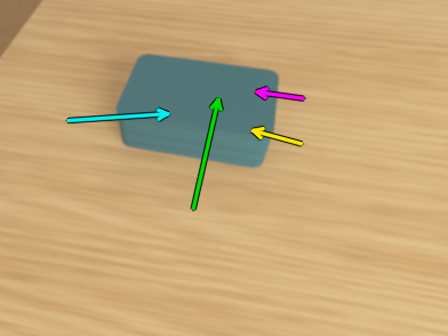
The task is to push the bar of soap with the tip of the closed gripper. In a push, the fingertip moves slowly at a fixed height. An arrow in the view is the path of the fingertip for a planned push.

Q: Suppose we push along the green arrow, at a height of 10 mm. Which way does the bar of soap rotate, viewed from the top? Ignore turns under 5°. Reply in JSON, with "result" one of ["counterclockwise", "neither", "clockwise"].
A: {"result": "counterclockwise"}
